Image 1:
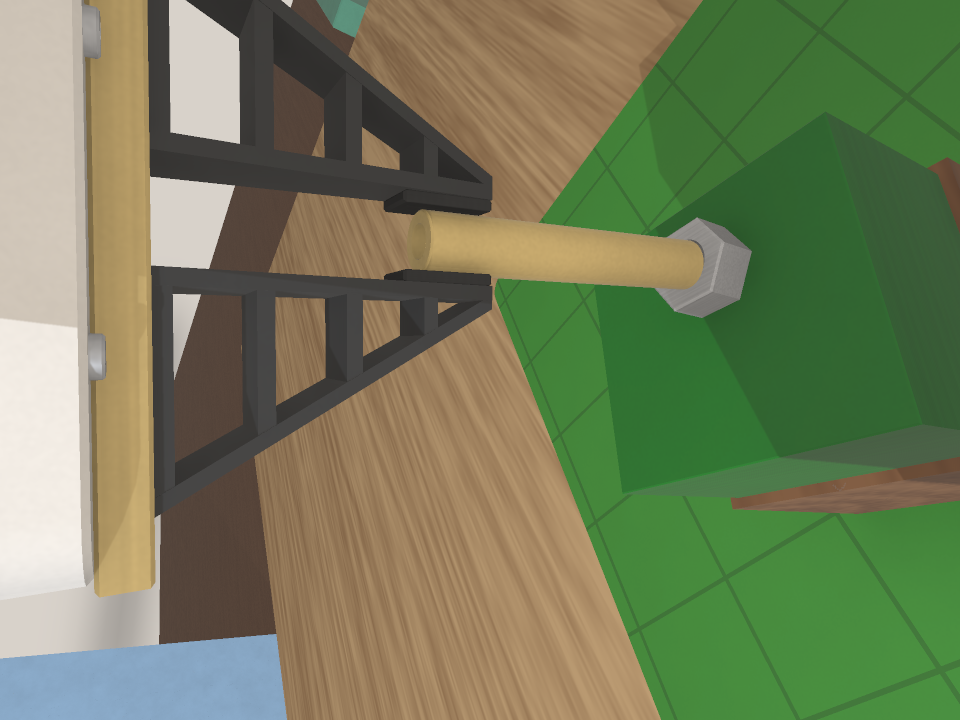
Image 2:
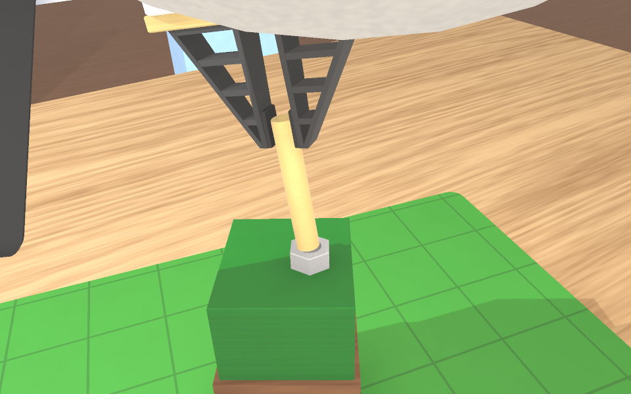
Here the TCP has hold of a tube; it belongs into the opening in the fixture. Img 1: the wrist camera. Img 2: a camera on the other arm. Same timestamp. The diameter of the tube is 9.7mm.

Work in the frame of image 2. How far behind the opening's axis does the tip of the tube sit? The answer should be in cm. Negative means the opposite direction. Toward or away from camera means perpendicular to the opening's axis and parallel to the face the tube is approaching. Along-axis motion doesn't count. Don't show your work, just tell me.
-0.1
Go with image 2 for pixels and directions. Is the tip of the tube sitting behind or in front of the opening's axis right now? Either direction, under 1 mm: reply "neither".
neither
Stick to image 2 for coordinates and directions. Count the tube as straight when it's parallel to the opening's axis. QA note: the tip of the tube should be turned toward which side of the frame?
Left
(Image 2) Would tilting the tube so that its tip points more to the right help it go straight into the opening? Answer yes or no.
no
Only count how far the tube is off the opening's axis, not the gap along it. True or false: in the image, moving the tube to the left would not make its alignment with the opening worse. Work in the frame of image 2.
False
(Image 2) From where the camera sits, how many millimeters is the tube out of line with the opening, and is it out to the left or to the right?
1 mm, to the left
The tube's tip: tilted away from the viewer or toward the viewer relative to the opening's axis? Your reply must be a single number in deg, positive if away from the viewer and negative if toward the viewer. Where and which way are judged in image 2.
-4
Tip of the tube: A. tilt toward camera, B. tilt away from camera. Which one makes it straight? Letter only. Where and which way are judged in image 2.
B
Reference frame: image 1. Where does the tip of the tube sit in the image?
(684, 265)
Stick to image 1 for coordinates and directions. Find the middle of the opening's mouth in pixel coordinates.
(684, 264)
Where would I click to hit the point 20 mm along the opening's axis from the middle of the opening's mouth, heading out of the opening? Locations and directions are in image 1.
(608, 241)
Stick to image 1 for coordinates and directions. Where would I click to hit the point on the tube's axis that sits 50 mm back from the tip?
(459, 245)
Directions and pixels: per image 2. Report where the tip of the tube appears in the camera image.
(308, 245)
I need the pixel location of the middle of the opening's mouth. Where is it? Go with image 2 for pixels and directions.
(309, 246)
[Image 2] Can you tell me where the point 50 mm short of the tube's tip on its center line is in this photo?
(286, 135)
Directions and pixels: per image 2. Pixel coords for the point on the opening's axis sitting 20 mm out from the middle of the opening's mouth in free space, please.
(308, 206)
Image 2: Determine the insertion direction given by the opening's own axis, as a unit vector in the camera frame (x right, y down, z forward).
[0.03, 0.86, 0.51]
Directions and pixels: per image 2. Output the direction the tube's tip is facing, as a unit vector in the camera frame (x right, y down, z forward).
[0.16, 0.88, 0.45]
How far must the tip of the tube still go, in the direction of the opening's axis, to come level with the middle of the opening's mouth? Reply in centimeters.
0.1 cm
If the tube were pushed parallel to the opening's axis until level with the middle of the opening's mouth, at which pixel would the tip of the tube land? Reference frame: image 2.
(308, 246)
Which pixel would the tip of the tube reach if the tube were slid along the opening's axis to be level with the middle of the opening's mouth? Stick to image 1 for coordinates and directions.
(687, 265)
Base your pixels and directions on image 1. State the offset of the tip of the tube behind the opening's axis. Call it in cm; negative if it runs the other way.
-0.1
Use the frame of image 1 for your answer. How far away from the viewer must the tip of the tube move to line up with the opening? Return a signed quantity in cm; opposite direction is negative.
0.1
